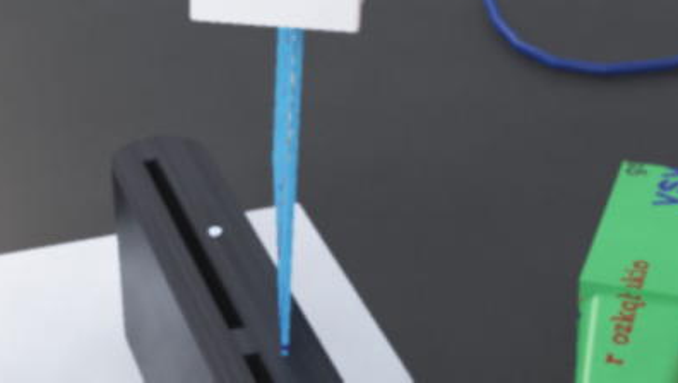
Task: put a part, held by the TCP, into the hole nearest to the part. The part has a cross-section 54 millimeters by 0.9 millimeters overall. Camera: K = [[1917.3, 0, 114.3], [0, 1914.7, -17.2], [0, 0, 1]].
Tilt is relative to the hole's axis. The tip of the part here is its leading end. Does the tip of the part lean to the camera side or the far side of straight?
It leans to the far side, by 3°.
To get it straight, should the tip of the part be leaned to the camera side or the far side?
Lean it 3° to the camera side.
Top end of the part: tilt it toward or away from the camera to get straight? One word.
away
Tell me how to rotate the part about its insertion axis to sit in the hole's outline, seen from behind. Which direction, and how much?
Counterclockwise, 16 degrees
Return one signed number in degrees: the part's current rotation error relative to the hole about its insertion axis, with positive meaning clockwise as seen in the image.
16
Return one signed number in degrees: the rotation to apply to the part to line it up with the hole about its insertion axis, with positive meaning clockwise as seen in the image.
-16
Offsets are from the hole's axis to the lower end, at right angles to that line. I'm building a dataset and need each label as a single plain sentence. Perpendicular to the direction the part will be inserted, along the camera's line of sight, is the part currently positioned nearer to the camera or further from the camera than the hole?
It is positioned nearer to the camera.
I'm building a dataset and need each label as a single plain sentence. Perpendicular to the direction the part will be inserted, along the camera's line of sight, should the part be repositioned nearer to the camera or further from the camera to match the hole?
It should be repositioned further from the camera.
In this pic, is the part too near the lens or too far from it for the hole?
Too near
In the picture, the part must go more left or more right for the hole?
More left
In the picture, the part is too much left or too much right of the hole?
Too much right
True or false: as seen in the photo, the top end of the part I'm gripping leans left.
False
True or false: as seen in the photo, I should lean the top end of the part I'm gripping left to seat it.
True
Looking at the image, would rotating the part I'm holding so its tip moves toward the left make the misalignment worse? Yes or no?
Yes
